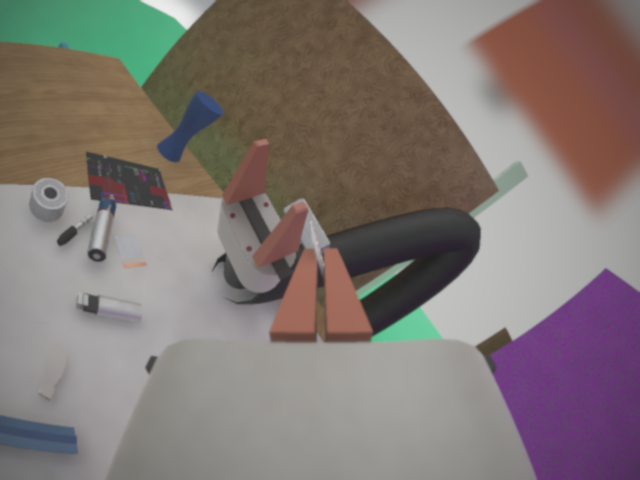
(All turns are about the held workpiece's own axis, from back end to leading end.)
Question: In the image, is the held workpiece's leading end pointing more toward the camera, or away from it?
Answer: Away

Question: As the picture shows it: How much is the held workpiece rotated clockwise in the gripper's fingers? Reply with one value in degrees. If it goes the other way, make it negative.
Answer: -14

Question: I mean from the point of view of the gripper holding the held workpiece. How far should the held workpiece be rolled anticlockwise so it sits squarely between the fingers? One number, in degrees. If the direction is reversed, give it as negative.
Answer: -14
